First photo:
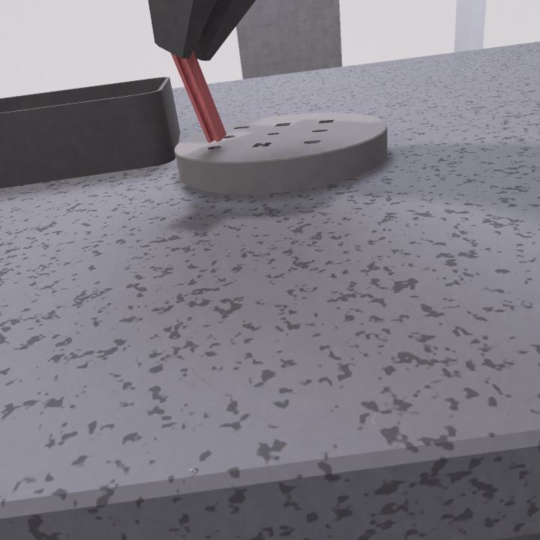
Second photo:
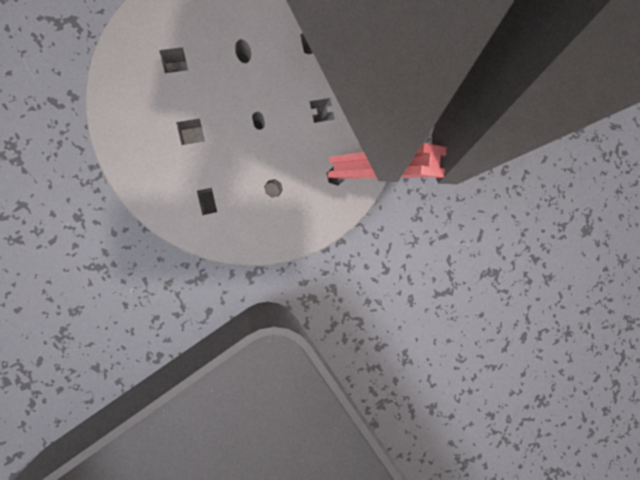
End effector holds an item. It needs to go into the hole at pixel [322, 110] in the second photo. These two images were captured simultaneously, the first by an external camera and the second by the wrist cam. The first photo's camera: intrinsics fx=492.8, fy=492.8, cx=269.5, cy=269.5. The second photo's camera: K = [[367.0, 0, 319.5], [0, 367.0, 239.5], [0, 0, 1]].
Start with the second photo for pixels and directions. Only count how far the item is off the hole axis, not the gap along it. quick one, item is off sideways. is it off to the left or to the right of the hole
to the right

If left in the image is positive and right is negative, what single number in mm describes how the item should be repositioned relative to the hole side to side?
+5.4 mm

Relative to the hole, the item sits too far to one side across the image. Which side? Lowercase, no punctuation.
right

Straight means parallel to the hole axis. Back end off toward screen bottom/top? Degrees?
Toward screen bottom, 7°

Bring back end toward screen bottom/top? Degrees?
Toward screen top, 7°

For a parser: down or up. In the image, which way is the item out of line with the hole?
down

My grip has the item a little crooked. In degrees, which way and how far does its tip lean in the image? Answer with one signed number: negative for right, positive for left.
13°

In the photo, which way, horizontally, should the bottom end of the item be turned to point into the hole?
Right

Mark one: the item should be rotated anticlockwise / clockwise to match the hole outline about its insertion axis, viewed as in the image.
anticlockwise
